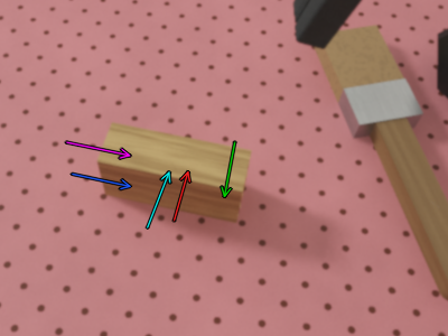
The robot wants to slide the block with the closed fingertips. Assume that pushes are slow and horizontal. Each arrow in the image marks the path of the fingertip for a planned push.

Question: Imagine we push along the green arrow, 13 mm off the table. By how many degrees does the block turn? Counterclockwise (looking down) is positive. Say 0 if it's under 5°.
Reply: -31
